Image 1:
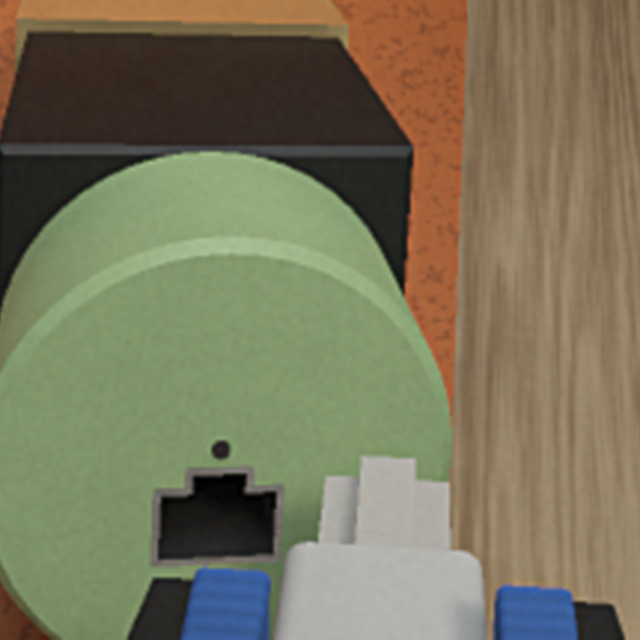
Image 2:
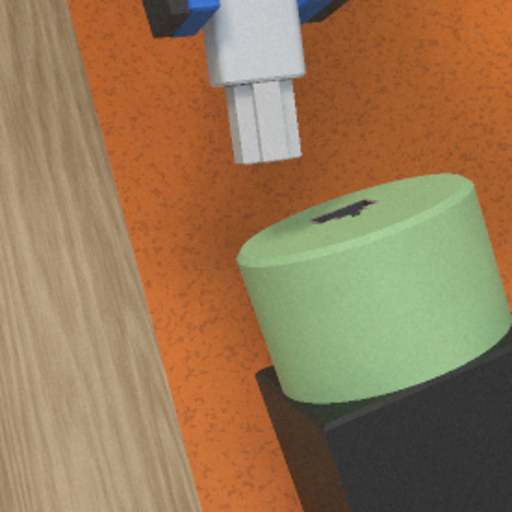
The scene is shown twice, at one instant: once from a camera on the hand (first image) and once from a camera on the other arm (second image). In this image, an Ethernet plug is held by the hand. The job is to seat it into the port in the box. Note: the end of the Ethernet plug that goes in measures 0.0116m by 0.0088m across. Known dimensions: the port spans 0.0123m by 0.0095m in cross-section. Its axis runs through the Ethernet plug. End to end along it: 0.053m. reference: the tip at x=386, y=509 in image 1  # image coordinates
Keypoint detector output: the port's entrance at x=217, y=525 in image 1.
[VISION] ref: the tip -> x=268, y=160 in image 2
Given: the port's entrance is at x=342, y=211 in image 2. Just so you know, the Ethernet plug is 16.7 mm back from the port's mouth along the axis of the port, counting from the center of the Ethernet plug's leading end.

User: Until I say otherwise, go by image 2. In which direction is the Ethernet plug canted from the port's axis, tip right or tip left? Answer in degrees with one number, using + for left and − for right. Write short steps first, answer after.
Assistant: Tip at x=268, y=160
20 mm back along its center line: x=254, y=55
If it were straight, that would be at x=234, y=60
The difference has a component of 20.6 px right
At about 5.26 px/mm, that's 20.6 / 5.26 = 3.9 mm
Its rear end leans asin(3.9 / 20) = 11° that way, so its tip points left
Answer: 11
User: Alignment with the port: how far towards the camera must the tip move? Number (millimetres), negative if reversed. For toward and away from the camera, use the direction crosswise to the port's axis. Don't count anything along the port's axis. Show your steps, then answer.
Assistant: Image 2: tip at x=268, y=160, port at x=342, y=211
Image 1: tip at x=386, y=509, port at x=217, y=525
Let g be the gap along the axis, d the offset away from image 2's camera, and s the offset to the right in image 2
s ≈ -11.1 mm
In image 2 it looks 13.8 mm out along the axis: 0.98 g + 0.18 d = 13.8
In image 1 it looks 1.4 mm out along the axis: 0.52 g + 0.78 d - 0.35 s = 1.4
Solving: g = 16.7 mm, d = -14.3 mm
Answer: -14.3
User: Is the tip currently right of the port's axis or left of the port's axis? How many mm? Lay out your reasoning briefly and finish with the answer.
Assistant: Tip at x=268, y=160, port at x=342, y=211
Gap along the axis ≈ 16.7 mm
Pushed straight in, it lands at x=295, y=241
Its miss has a component of 54.3 px left
Scale that way ≈ 4.91 px/mm
Offset = 54.3 / 4.91 = 11.1 mm
Answer: Left, 11.1 mm
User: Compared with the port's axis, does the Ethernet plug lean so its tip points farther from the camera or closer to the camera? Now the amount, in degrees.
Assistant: Closer, 5°
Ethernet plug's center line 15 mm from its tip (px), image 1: x=381, y=609
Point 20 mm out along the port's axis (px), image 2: x=313, y=119
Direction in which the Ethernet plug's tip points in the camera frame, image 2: [0.12, 0.97, 0.20]
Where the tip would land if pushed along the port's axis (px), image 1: x=356, y=424
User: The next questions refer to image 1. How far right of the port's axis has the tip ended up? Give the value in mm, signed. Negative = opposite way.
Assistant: 16.7
